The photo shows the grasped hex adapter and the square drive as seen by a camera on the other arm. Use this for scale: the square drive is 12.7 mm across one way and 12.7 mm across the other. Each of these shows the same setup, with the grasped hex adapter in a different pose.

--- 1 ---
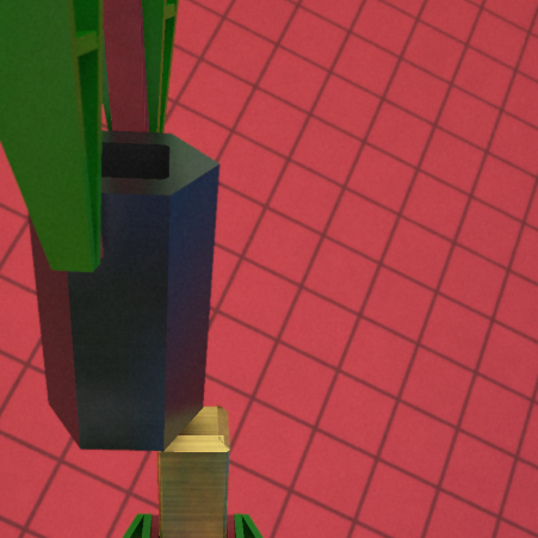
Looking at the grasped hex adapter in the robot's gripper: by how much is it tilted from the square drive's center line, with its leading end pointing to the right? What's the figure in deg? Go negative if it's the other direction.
-2
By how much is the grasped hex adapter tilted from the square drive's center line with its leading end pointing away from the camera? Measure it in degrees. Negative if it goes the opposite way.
4
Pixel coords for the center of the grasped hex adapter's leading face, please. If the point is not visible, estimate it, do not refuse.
(126, 406)

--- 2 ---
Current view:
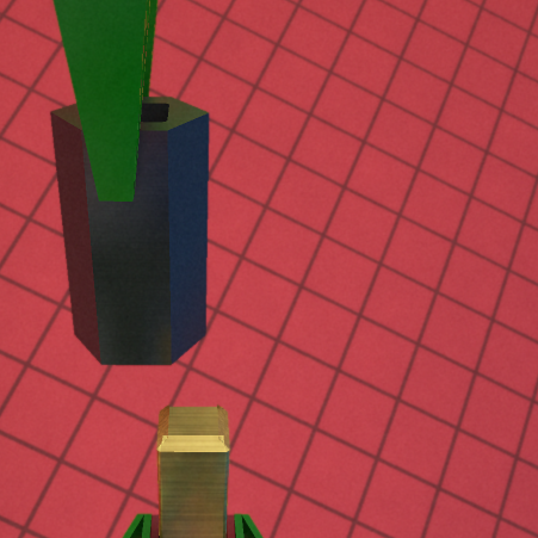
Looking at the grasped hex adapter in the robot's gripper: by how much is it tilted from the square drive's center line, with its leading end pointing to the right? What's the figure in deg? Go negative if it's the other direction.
0
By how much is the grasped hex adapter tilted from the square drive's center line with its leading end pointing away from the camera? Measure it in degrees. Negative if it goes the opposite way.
0
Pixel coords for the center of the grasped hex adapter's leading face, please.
(140, 336)

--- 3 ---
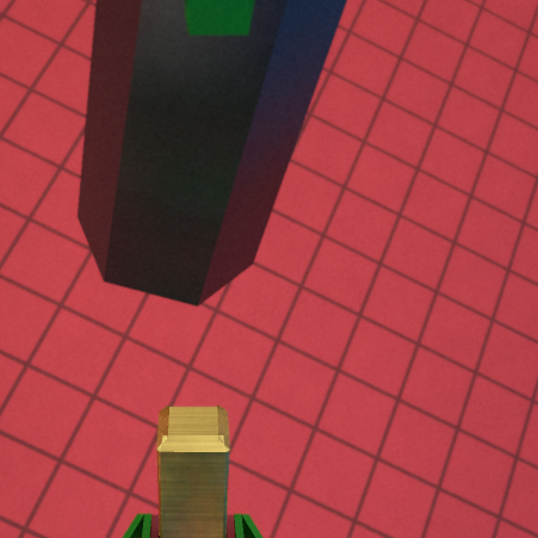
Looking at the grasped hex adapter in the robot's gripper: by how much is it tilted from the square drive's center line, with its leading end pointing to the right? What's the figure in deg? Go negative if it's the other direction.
-11
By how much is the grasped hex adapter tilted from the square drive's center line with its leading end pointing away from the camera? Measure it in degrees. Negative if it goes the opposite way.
19
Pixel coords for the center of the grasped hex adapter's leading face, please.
(165, 242)

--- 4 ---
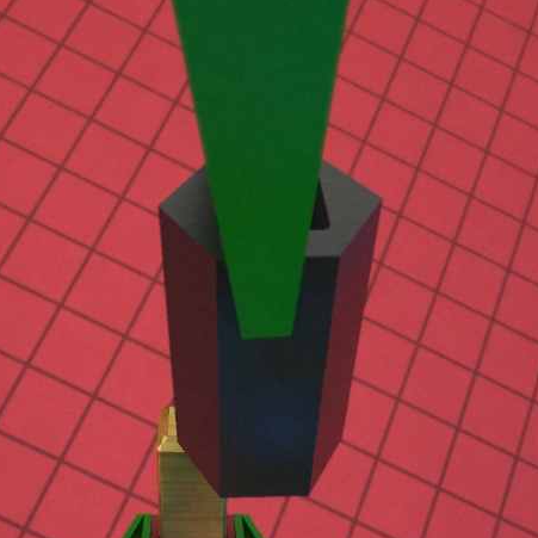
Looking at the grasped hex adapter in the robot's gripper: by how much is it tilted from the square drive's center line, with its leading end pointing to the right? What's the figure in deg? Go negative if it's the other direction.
2
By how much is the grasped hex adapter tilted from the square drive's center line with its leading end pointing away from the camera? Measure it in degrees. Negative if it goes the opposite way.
11
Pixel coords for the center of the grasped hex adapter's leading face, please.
(259, 441)

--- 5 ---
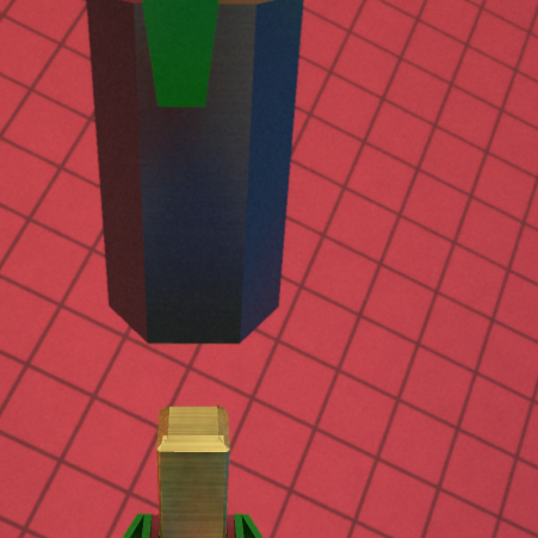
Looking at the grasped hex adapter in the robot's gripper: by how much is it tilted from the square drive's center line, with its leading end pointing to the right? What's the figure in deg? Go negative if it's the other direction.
0
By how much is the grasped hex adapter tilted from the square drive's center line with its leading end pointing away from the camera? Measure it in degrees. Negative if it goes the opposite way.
0
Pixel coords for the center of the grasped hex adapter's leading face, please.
(193, 308)

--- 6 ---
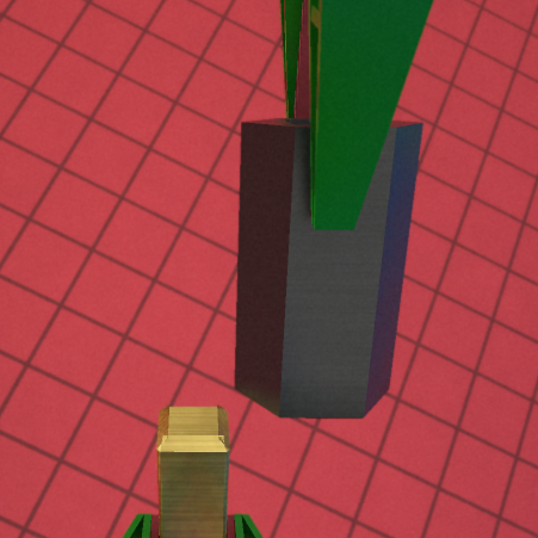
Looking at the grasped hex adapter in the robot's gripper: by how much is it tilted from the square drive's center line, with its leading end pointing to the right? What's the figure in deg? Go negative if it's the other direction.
1
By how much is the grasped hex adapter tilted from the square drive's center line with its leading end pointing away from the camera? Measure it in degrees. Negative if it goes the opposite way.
-10
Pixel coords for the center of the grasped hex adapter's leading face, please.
(311, 390)

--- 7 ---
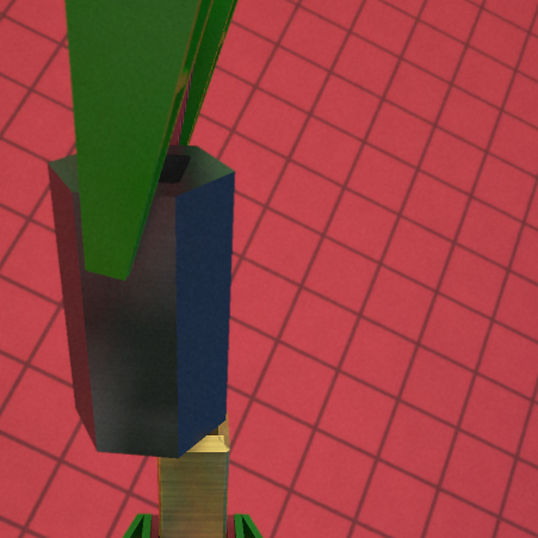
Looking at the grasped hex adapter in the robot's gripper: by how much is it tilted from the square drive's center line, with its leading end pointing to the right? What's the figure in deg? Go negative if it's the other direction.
0
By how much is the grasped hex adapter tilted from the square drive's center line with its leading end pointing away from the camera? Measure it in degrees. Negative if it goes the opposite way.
0
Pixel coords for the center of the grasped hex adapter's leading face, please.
(150, 415)

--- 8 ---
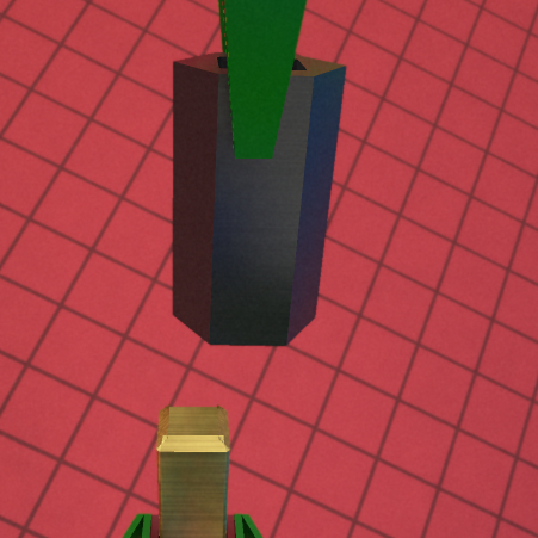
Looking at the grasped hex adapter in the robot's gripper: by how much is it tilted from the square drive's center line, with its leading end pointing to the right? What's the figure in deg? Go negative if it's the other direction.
-1
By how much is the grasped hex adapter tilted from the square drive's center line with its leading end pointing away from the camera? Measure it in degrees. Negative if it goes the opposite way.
-2
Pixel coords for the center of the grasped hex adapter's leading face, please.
(243, 317)
